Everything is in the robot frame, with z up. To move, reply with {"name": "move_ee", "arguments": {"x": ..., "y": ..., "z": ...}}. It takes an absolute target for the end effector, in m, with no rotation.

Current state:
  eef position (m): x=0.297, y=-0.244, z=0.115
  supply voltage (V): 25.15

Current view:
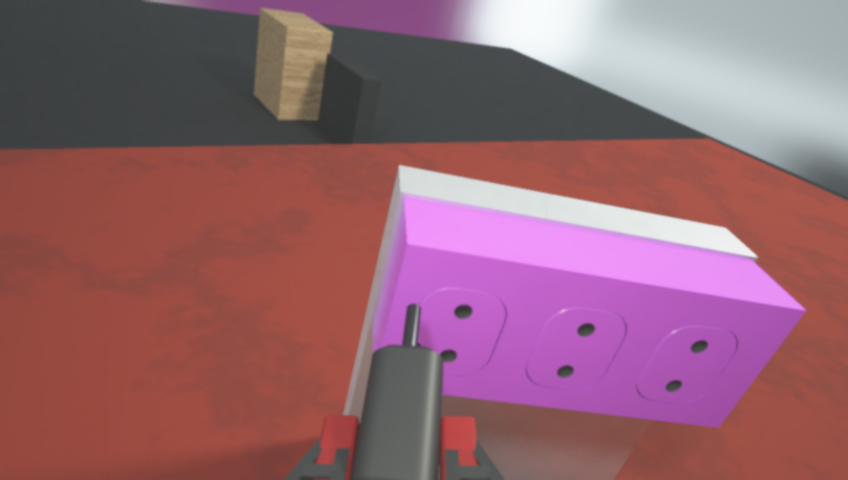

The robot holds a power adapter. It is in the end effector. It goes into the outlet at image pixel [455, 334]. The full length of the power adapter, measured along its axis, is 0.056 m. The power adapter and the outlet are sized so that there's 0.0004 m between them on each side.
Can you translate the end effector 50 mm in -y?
{"name": "move_ee", "arguments": {"x": 0.297, "y": -0.294, "z": 0.115}}
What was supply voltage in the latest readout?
25.15 V
